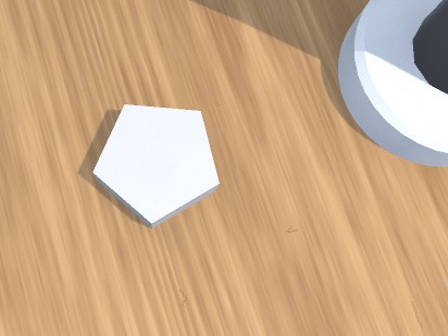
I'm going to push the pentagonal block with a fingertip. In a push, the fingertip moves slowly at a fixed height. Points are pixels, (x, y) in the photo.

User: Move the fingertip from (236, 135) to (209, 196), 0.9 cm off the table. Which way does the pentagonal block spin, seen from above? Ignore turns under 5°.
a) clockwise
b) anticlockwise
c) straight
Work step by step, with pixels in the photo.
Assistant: In the photo, it goes mostly down.
The center of mass is at (157, 163).
The push's line passes right of the center of mass.
Pushing down, right of the center of mass, turns it clockwise.
Answer: a
